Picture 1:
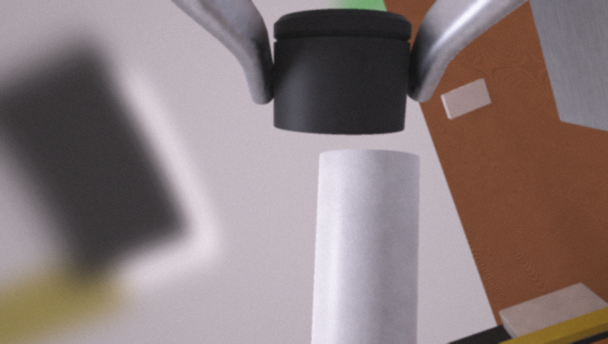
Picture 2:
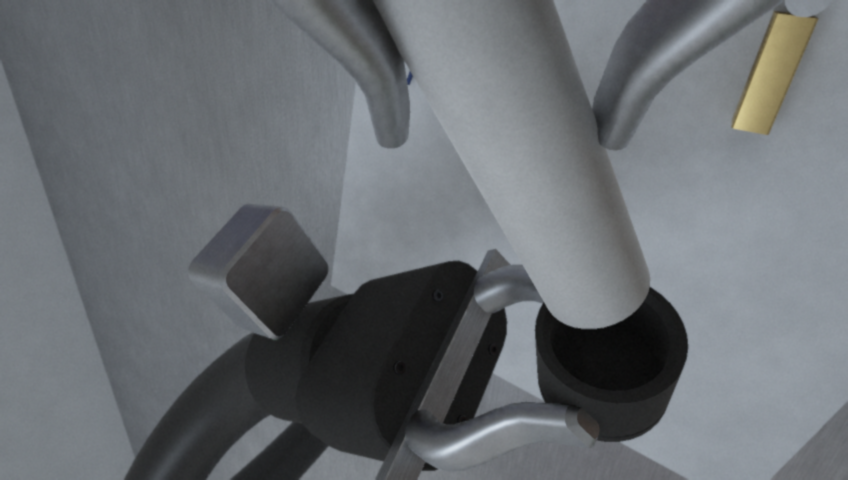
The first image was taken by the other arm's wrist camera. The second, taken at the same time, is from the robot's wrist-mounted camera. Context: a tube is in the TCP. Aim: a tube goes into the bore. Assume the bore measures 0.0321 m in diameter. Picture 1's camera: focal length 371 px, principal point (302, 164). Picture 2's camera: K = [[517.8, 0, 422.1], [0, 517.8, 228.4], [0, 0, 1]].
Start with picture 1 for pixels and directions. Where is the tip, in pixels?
(368, 156)

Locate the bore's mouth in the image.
(338, 126)

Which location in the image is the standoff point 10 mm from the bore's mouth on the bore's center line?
(336, 157)

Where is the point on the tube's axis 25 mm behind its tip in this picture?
(366, 240)

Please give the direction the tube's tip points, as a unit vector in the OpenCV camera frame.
[0.05, -0.99, 0.11]

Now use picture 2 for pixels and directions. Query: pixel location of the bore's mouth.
(608, 332)

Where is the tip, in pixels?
(594, 284)

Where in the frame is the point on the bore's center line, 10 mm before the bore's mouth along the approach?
(611, 314)

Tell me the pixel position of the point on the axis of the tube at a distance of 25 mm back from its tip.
(567, 225)

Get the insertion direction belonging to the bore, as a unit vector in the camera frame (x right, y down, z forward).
[0.19, 0.64, 0.74]

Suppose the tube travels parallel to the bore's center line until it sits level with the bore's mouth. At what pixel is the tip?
(592, 300)

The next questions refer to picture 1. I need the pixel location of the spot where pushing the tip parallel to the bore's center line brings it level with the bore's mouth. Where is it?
(370, 129)

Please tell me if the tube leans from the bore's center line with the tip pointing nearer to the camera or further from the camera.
Further

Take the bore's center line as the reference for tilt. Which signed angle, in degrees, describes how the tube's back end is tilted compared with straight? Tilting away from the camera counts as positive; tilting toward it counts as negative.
-19°

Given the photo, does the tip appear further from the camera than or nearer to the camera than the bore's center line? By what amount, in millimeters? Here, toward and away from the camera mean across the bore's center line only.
5.5 mm nearer

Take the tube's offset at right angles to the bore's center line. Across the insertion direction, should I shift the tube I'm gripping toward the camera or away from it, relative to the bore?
I should shift it away from the camera.

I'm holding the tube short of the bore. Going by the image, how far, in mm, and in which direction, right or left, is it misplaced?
9.8 mm, right

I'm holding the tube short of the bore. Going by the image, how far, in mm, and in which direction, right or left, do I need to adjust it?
9.8 mm, left
